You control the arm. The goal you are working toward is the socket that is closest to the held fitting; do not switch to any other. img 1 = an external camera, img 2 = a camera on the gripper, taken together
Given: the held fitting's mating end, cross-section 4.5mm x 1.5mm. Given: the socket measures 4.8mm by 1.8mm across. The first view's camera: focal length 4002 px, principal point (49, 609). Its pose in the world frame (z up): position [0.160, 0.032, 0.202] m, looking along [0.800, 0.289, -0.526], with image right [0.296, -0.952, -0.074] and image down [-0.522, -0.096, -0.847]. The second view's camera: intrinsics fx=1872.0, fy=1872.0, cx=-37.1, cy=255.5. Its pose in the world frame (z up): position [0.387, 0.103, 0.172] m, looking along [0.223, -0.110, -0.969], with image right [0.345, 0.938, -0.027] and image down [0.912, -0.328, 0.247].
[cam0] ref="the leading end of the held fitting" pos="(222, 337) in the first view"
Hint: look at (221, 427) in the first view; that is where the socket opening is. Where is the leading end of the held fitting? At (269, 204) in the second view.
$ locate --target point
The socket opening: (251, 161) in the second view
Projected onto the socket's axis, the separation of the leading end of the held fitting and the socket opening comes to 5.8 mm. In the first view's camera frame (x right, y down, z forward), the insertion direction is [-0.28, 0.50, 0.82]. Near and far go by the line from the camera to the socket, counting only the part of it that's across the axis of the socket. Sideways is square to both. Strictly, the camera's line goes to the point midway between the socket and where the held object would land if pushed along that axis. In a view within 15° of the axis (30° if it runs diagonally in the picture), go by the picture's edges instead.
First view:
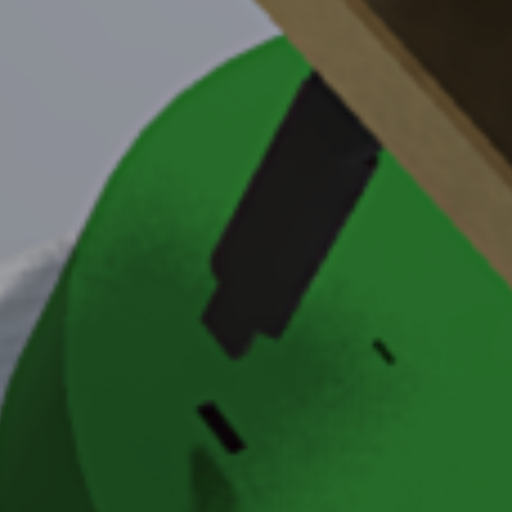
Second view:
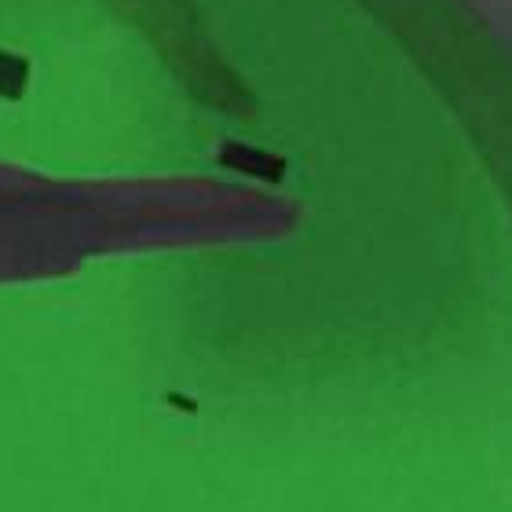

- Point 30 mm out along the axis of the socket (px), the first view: (356, 197)
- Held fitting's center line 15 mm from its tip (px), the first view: (284, 224)
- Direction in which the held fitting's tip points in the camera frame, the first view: [-0.26, 0.49, 0.83]
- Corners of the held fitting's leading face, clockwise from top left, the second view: (240, 182), (305, 203), (298, 227), (233, 205)
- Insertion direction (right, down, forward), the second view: [0.56, -0.08, 0.83]
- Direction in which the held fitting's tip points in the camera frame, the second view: [0.55, -0.05, 0.83]
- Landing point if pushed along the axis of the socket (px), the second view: (307, 199)
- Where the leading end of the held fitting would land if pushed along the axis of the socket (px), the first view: (198, 379)
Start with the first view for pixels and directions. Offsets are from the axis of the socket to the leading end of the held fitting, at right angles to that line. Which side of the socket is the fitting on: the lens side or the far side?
the far side
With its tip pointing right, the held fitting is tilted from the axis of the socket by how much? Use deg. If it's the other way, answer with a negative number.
0.6
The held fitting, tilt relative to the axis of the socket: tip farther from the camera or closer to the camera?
Farther
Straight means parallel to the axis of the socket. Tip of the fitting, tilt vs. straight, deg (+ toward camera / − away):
-1.6°
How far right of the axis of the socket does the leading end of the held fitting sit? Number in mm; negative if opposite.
-3
